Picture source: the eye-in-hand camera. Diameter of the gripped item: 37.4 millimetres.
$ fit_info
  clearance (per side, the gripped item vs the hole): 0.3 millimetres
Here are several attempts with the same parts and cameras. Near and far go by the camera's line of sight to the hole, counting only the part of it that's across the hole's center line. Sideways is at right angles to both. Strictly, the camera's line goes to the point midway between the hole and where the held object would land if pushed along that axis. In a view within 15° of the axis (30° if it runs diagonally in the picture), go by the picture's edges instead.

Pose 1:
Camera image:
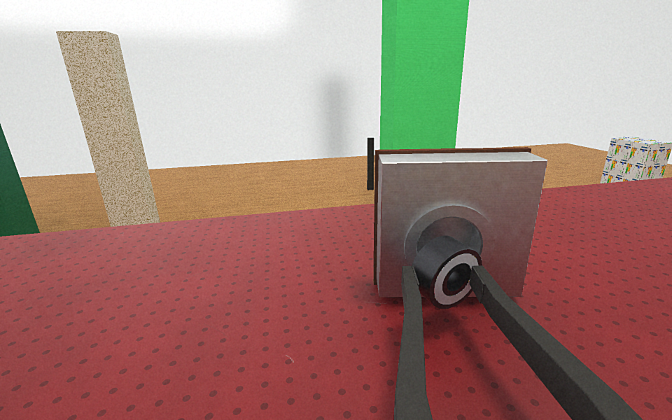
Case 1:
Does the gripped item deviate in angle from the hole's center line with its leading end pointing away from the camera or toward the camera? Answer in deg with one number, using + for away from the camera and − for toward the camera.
-17

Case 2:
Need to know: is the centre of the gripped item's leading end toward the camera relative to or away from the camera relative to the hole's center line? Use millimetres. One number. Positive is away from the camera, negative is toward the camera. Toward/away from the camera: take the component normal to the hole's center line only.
1.1

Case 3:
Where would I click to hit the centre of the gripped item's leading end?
(436, 264)

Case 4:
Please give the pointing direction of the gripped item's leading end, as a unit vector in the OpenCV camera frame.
[-0.45, -0.35, 0.82]

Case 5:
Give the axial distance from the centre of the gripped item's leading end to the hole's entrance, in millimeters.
9.3 mm

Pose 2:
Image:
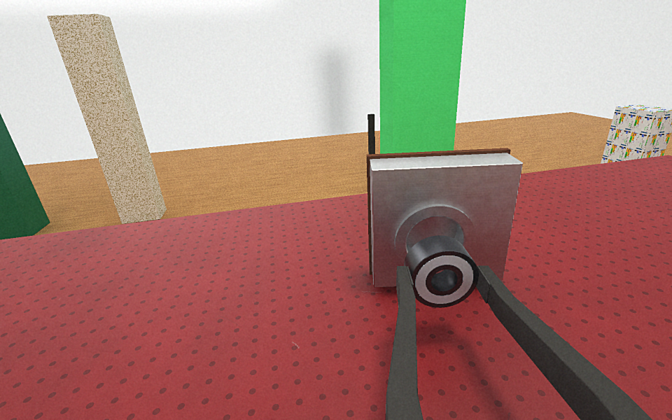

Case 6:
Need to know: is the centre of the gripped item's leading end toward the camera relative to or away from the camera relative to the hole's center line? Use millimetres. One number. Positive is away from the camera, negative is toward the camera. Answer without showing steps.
-5.3

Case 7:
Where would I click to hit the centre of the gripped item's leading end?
(435, 263)

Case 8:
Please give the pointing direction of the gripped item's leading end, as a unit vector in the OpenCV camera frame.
[-0.03, -0.40, 0.92]

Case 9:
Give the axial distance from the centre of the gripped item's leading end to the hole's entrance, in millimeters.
28.6 mm

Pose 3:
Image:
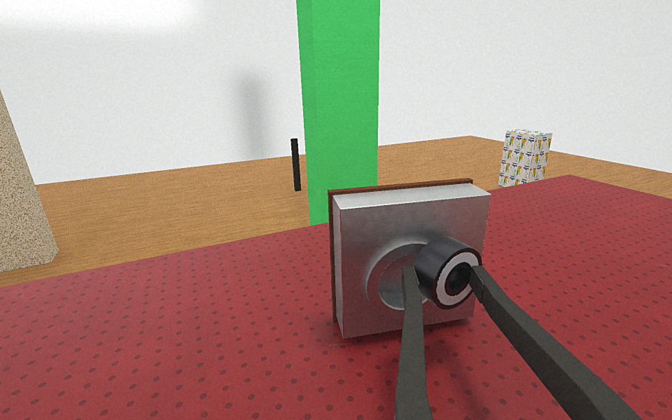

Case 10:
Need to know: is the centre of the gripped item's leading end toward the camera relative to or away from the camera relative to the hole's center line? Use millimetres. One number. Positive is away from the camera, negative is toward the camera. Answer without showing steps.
-4.1

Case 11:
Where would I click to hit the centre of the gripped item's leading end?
(436, 265)

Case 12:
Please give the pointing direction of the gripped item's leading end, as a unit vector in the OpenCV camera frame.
[-0.49, -0.29, 0.82]

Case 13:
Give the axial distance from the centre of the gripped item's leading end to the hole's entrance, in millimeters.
7.6 mm

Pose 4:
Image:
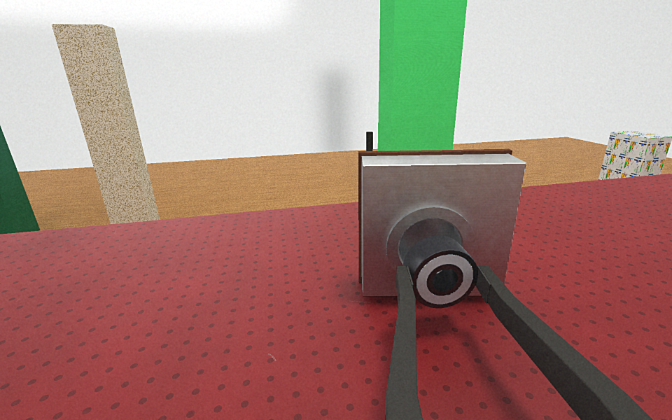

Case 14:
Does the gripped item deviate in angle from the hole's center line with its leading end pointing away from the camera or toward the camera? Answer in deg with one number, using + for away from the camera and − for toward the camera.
-4

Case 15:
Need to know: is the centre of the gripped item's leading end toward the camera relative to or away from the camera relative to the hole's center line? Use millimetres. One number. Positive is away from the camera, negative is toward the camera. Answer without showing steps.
4.3

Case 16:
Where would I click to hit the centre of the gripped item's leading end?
(434, 264)

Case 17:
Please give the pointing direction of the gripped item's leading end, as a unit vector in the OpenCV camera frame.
[-0.11, -0.37, 0.92]

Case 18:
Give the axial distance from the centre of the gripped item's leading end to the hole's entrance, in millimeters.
11.0 mm

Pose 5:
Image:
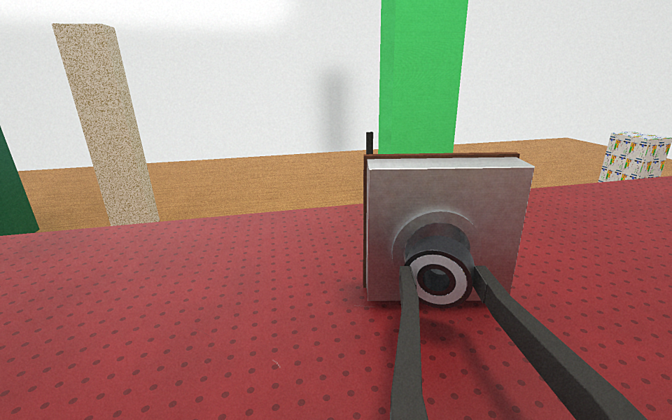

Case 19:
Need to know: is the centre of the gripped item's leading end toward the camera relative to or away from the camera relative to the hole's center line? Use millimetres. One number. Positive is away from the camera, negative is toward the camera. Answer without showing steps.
2.9

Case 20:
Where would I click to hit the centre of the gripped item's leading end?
(440, 264)

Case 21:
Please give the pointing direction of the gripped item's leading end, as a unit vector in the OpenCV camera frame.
[0.38, -0.38, 0.84]

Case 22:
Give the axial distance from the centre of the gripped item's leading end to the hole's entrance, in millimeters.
8.2 mm

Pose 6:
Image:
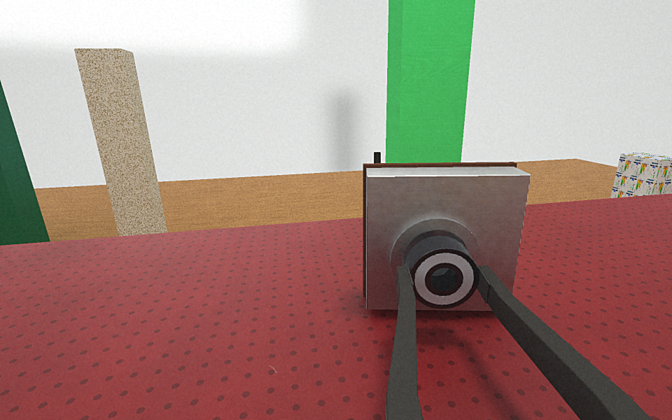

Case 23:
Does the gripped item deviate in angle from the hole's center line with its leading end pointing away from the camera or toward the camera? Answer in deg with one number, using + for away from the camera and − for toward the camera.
0

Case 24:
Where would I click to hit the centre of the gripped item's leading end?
(437, 265)

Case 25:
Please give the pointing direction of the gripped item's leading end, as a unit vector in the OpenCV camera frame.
[0.05, -0.31, 0.95]

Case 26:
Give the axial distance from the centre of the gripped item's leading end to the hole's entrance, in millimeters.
6.4 mm

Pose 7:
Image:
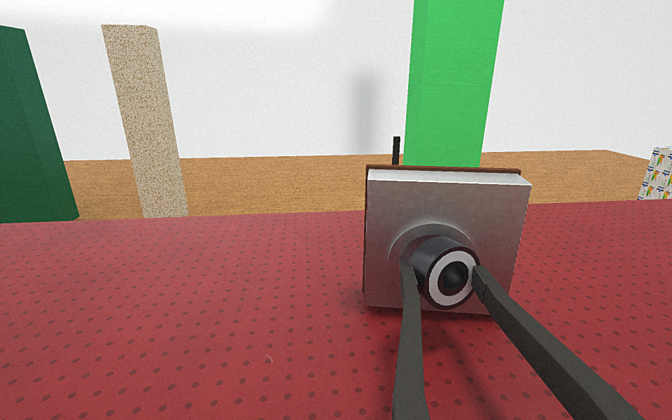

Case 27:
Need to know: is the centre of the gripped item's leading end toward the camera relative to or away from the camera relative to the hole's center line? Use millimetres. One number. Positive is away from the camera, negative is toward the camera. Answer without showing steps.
-3.3

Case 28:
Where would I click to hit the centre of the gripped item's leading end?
(435, 266)

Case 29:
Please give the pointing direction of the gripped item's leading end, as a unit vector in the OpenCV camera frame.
[-0.35, -0.22, 0.91]

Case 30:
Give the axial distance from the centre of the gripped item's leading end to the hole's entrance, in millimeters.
10.0 mm
